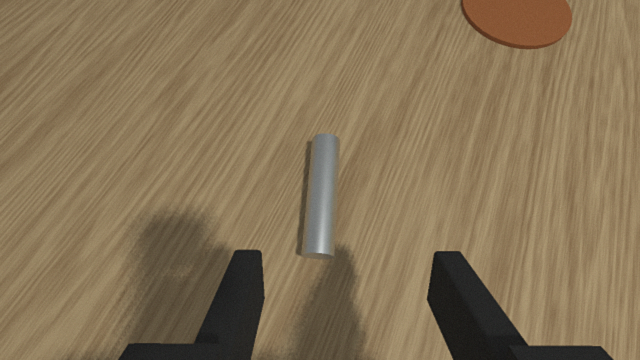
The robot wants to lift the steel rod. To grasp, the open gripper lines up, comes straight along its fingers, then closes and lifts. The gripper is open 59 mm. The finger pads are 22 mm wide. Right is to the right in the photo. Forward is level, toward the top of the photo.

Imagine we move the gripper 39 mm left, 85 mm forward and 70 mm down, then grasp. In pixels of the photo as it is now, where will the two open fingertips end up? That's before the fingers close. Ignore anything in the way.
(230, 157) and (319, 158)

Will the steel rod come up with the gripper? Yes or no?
No
